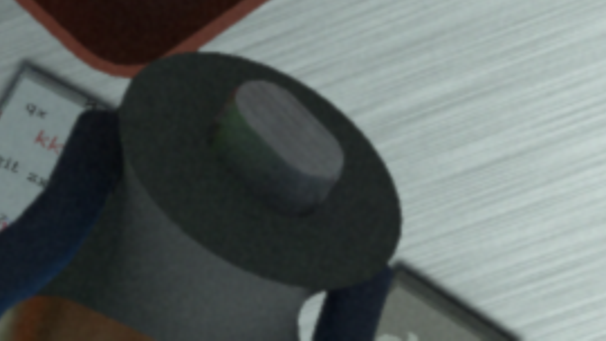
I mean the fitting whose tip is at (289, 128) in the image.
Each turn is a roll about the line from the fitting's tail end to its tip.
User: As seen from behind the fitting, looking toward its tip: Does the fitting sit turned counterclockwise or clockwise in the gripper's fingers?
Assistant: Counterclockwise

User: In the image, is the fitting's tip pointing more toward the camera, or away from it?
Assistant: Toward

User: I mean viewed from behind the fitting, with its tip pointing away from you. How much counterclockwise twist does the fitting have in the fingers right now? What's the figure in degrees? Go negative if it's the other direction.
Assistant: 28
